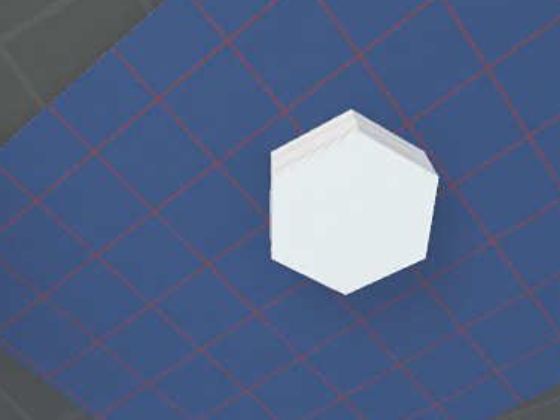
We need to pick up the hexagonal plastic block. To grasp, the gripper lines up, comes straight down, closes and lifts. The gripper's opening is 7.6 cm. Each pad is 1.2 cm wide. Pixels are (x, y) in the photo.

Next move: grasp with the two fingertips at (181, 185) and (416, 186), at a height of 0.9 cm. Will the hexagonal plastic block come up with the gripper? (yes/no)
no
